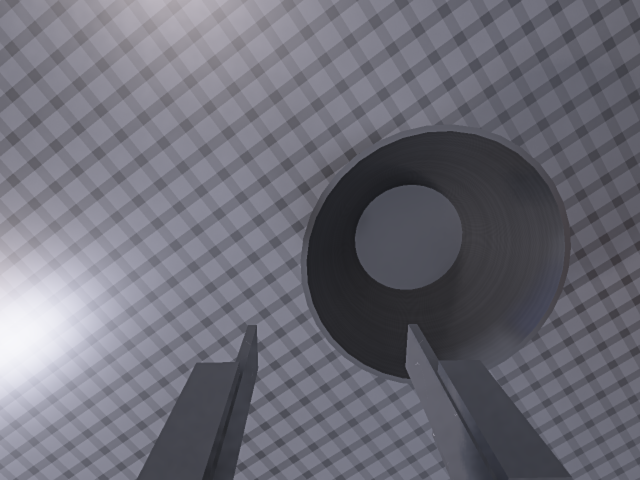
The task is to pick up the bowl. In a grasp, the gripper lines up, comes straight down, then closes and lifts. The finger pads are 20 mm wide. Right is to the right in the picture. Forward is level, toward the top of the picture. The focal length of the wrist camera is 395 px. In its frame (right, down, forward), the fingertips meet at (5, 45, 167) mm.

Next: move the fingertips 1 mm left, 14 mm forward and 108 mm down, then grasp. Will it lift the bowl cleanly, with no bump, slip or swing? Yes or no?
No
